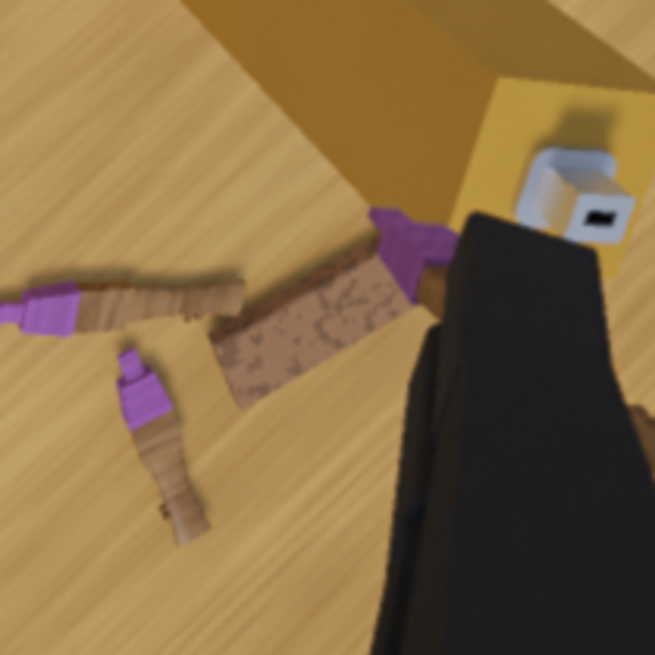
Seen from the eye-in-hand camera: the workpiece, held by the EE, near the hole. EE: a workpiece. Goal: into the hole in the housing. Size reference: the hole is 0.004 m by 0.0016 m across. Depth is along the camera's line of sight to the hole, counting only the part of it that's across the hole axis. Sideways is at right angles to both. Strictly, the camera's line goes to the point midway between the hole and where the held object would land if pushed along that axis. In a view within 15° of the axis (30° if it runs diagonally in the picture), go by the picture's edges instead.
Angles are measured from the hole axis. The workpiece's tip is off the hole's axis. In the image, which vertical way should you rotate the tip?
Up
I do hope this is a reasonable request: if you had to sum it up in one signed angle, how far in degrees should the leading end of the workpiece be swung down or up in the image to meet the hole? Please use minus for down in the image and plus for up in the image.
+2.9°
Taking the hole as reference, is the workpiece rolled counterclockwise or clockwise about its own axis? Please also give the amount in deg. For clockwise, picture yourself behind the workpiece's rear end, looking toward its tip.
Can't tell exactly from this view: somewhere between 17.0° clockwise and 16.0° counterclockwise. I'd look again from closer, or from another side.
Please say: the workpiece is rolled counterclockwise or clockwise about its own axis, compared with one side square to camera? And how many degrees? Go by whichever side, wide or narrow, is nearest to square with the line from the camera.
Can't tell exactly from this view: probably between 13.0° counterclockwise and 46.0° counterclockwise. A closer look or another angle would help.
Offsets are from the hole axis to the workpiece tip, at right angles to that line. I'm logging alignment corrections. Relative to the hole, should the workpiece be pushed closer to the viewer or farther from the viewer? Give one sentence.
It should be pushed farther from the viewer.
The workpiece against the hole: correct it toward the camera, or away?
away
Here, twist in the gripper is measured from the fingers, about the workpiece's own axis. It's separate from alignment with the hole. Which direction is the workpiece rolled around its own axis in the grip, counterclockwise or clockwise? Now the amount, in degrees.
Unclear from this view: somewhere between 15.0° clockwise and 18.0° counterclockwise. I'd look again from closer, or from another side.
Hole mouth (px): (600, 218)
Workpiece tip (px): (382, 213)
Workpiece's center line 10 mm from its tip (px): (431, 257)
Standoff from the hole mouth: 4.8 mm
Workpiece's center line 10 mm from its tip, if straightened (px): (429, 263)
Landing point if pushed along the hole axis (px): (361, 190)
